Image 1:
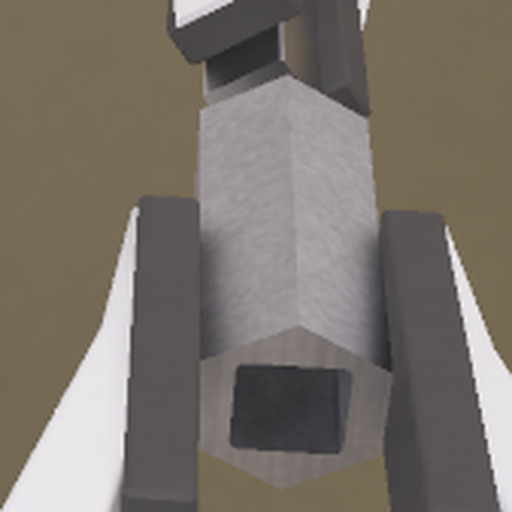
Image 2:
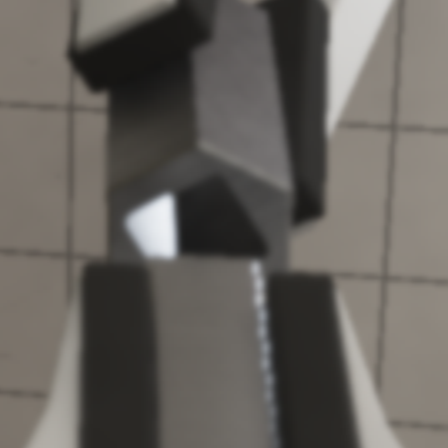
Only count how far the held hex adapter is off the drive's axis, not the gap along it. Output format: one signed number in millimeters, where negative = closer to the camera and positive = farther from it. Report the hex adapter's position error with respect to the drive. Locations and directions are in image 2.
-2
